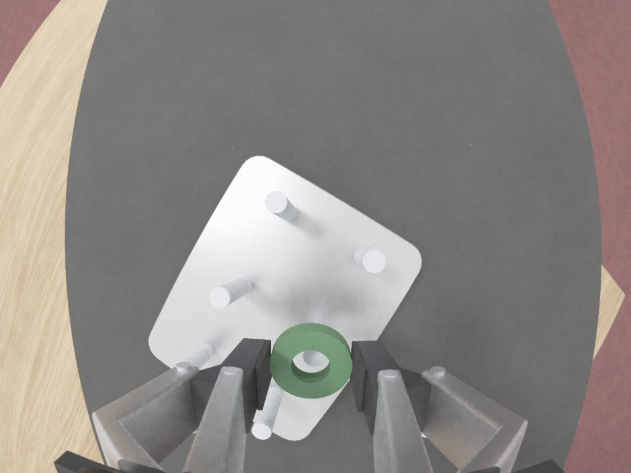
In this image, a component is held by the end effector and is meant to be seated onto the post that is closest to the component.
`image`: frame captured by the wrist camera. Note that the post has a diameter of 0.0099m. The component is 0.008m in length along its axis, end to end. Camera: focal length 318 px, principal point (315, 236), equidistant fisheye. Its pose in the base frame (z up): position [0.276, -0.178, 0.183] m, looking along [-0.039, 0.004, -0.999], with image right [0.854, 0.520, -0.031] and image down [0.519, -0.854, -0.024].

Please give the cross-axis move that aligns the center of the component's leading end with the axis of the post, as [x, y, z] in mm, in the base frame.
[2.4, -2.3, 0.0]
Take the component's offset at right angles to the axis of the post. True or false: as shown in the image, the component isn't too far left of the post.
False
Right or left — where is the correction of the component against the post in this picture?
Right
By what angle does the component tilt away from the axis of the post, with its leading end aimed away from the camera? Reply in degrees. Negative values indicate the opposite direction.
-10.8
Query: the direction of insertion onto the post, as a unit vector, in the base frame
[0.00, 0.00, -1.00]
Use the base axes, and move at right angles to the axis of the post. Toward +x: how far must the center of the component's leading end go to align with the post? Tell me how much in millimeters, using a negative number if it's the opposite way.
2.4
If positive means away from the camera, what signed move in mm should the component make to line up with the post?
+3.1 mm
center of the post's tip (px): (314, 356)
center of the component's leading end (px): (311, 357)
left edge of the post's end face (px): (303, 355)
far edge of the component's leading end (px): (307, 387)
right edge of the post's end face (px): (325, 357)
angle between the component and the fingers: 8.5°
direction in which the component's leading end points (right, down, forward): [0.02, -0.17, 0.99]
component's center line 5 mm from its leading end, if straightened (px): (310, 361)
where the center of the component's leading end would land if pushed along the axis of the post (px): (312, 349)
